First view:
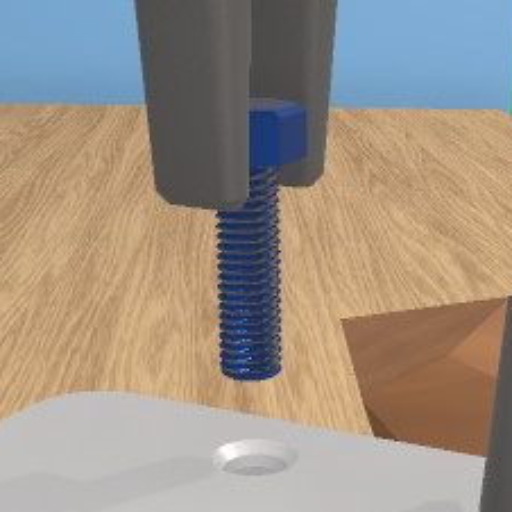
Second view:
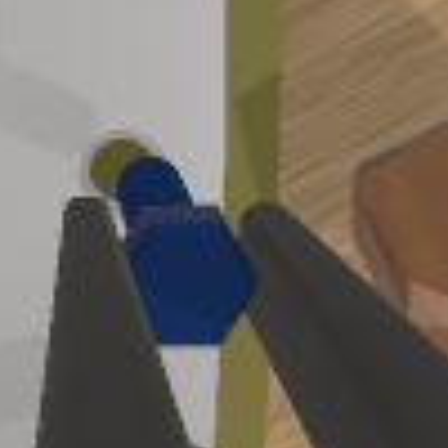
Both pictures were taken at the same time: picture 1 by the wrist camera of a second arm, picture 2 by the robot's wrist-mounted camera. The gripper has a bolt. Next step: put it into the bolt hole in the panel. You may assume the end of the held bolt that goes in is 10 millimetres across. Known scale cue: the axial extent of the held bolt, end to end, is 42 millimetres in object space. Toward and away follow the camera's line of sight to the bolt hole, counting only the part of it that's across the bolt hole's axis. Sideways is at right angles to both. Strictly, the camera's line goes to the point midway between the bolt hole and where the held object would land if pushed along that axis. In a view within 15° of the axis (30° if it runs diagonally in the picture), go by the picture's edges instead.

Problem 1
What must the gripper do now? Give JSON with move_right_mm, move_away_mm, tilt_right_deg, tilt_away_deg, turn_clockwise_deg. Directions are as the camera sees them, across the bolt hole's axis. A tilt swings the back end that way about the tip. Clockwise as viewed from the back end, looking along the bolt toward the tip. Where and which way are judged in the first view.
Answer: {"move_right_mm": 0.5, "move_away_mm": -2.6, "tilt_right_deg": 1, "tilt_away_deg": 1, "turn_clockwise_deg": 0}

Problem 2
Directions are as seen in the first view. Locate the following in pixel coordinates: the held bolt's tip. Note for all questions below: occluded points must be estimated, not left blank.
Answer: (251, 370)

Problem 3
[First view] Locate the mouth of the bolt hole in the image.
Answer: (255, 456)

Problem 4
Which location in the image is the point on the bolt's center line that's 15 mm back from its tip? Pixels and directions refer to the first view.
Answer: (249, 280)

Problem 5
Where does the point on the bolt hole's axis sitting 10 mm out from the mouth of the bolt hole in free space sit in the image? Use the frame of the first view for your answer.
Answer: (254, 399)

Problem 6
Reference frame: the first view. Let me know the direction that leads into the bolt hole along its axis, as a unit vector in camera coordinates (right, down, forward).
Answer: [-0.03, 0.95, 0.32]

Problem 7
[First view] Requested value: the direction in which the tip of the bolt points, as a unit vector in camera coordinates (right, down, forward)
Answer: [-0.02, 0.94, 0.34]

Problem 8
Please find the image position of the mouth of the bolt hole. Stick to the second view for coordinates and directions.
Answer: (123, 173)

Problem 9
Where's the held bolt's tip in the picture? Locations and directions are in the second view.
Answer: (148, 187)

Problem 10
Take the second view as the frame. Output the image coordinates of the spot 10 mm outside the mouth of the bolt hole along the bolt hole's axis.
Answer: (131, 191)

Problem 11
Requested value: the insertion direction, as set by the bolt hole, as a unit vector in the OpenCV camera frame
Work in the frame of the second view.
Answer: [0.03, -0.33, 0.94]

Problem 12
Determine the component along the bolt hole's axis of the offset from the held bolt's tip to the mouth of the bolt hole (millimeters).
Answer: 14

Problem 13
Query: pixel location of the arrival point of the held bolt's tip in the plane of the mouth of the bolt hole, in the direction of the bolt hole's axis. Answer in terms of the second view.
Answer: (136, 162)

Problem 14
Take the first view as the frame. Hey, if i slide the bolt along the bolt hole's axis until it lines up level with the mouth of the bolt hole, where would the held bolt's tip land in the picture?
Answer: (252, 450)

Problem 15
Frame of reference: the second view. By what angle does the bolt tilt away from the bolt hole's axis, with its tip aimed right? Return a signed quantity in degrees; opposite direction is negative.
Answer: 1
